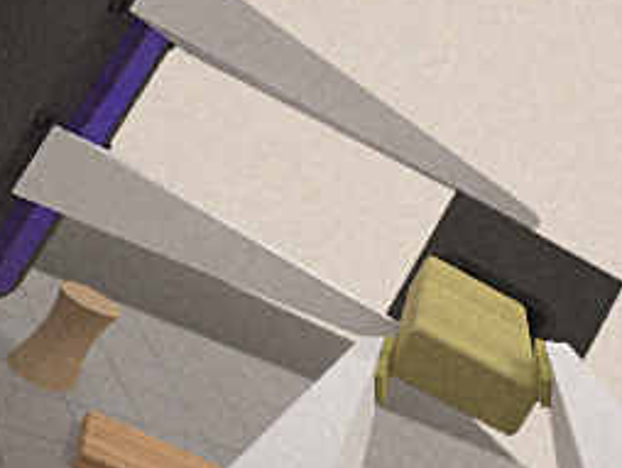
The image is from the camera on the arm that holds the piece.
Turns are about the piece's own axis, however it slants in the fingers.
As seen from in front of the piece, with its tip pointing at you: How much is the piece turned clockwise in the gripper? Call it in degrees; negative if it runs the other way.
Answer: -28
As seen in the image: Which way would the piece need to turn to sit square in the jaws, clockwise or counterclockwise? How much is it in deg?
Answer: 28° counterclockwise
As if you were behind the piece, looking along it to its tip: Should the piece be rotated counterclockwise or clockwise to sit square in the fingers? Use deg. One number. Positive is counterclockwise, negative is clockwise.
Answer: +28
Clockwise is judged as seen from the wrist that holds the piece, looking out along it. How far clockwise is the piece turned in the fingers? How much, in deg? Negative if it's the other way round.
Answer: +28
